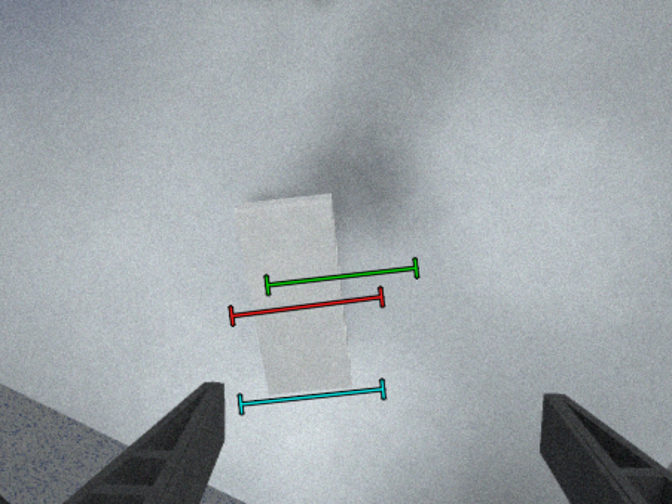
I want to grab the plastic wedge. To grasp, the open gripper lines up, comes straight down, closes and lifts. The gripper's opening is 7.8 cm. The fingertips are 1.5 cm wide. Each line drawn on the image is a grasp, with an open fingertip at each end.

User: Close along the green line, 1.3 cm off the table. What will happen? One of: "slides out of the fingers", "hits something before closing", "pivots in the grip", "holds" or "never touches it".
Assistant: hits something before closing
